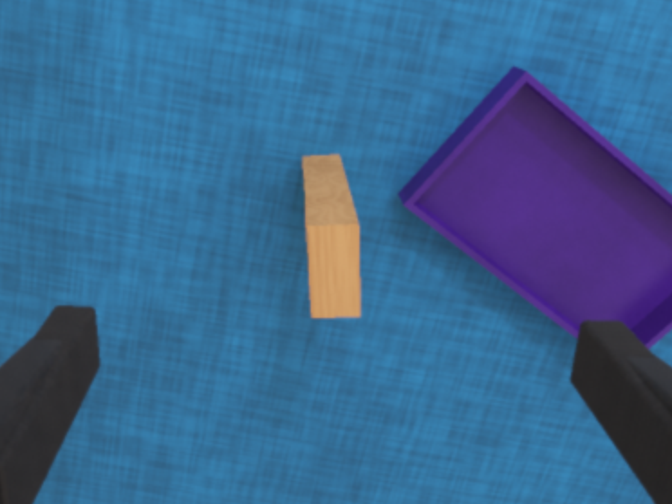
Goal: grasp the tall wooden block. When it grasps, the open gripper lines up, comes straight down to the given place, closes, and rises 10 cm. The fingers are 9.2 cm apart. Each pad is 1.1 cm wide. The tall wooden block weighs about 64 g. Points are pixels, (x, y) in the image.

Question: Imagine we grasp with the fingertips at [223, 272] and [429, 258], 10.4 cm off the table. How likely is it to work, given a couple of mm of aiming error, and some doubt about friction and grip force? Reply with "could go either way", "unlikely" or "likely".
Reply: could go either way
